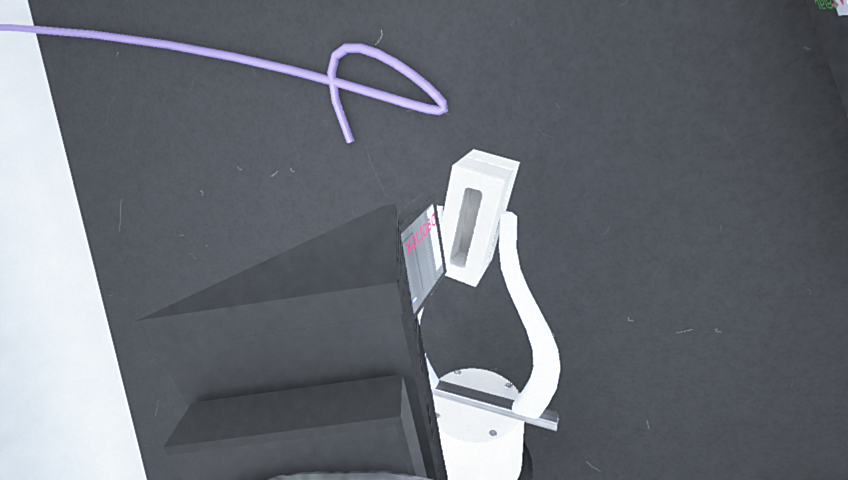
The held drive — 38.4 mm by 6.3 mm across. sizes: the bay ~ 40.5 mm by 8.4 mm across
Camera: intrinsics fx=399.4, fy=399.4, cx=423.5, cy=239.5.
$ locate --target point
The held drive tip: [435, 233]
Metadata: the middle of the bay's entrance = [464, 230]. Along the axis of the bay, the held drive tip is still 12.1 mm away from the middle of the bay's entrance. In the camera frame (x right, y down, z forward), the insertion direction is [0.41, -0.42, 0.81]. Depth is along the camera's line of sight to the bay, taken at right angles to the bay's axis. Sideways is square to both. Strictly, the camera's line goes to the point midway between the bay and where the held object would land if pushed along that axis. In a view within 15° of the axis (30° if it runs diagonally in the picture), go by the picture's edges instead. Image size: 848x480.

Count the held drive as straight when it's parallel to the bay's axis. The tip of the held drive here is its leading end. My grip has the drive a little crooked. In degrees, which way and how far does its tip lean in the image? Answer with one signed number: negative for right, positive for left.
2°
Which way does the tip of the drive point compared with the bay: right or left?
Left
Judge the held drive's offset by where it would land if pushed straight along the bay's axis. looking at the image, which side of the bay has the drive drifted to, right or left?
left
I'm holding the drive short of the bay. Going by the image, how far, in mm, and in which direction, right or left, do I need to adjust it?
9 mm, right
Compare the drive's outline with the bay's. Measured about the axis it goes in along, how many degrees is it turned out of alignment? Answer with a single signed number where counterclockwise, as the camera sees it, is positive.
+18 degrees
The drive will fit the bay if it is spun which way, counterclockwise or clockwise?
clockwise
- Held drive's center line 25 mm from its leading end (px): [411, 261]
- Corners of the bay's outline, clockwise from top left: [464, 186], [483, 192], [464, 269], [448, 263]
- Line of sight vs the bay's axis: 31°
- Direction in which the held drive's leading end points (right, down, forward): [0.39, -0.45, 0.80]
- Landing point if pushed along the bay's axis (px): [445, 222]
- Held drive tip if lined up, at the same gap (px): [455, 241]
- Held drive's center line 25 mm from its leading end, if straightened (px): [410, 259]
